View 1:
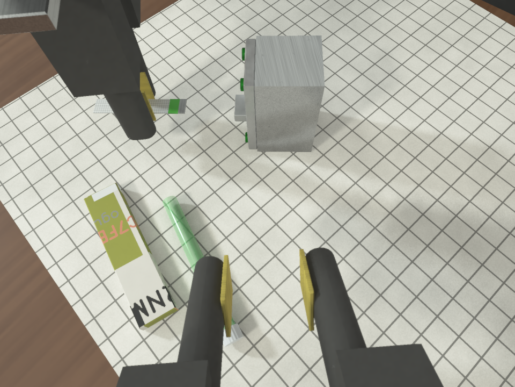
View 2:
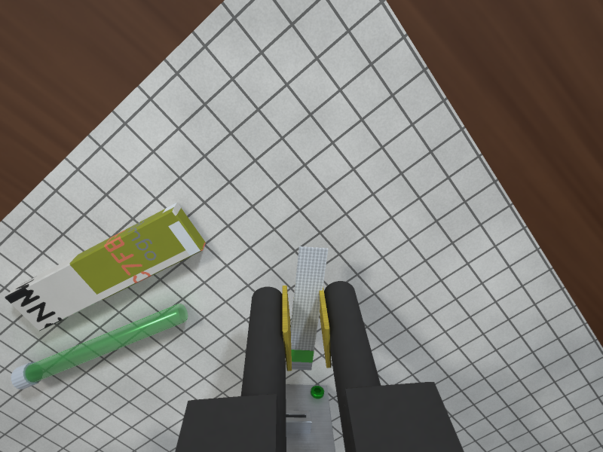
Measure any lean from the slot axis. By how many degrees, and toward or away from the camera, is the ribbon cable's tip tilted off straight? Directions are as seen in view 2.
2 degrees, toward the camera.
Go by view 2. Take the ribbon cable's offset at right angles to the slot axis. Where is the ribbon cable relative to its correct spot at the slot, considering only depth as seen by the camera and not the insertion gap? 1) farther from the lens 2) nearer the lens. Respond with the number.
2
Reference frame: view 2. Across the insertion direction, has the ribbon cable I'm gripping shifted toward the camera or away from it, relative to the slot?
It has shifted toward the camera.
